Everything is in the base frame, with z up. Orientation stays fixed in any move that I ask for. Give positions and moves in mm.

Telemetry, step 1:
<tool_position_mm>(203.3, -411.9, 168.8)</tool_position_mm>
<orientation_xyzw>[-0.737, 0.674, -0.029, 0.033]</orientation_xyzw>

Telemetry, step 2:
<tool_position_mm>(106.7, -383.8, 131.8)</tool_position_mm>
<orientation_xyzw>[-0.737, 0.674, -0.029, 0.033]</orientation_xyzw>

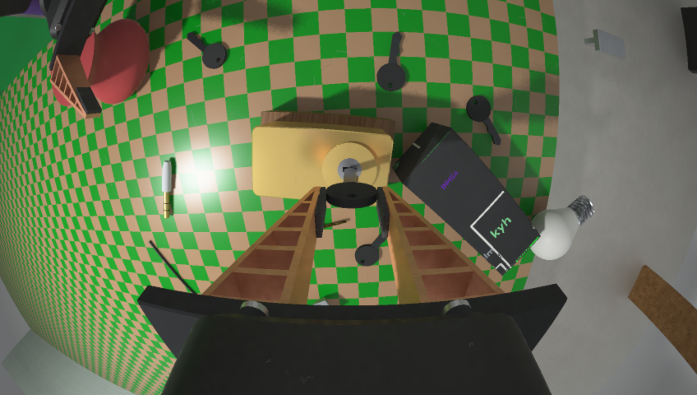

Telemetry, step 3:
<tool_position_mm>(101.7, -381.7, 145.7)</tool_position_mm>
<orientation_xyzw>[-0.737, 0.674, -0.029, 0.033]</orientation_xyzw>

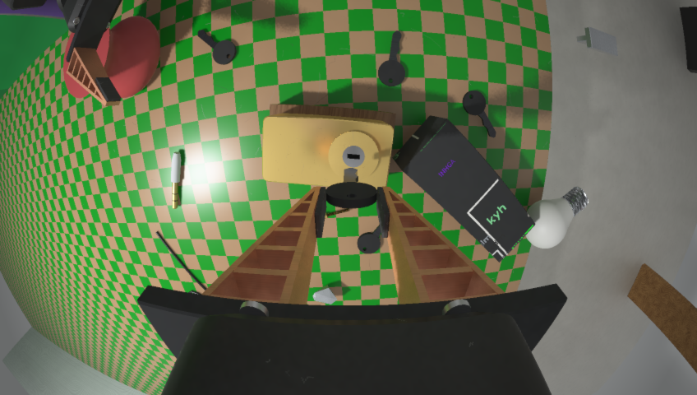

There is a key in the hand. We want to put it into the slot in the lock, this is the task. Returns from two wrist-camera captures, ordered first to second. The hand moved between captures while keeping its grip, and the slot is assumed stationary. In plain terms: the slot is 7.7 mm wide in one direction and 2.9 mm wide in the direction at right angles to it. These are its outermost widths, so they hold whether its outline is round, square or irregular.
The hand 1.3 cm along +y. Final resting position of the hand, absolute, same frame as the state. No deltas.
(101.7, -368.7, 145.7)
